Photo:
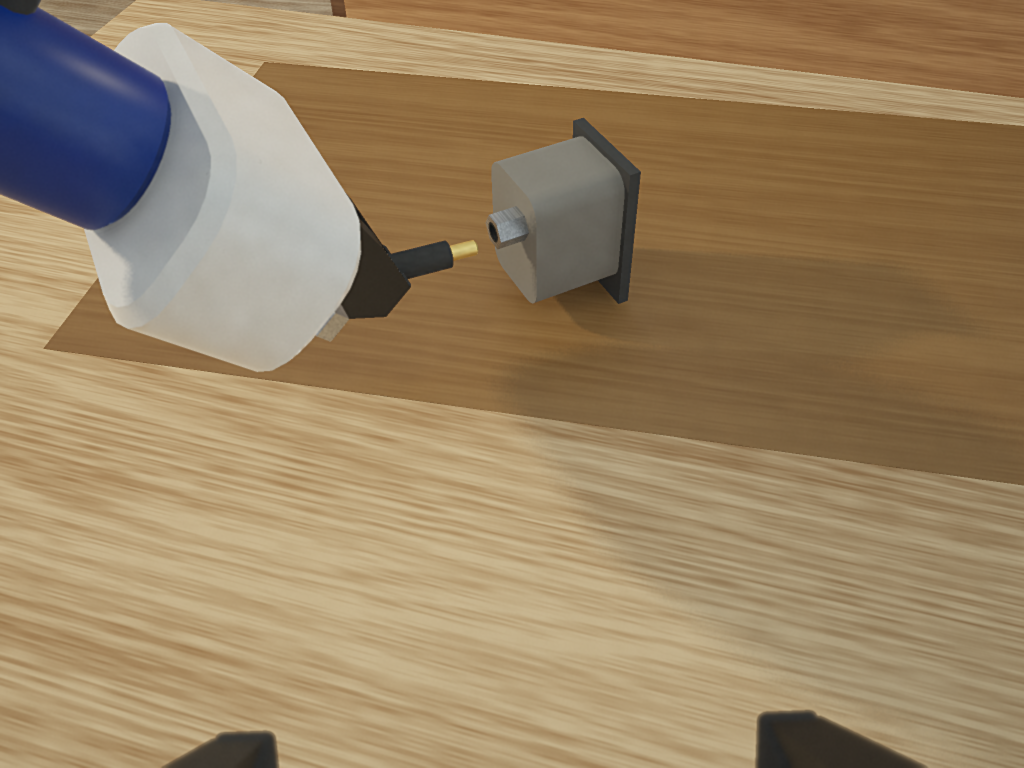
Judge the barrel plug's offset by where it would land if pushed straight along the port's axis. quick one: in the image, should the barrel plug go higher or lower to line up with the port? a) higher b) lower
a

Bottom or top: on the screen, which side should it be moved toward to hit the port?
top

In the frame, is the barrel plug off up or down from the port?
down

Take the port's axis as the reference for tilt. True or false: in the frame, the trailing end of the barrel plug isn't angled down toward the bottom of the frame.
True

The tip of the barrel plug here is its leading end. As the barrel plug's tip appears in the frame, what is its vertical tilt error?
Tip tilted down

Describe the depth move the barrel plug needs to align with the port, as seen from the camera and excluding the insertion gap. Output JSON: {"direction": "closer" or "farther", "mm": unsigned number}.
{"direction": "closer", "mm": 3}

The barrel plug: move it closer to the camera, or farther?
Closer

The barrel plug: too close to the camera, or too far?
Too far

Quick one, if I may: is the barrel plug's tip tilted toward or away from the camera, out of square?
Away
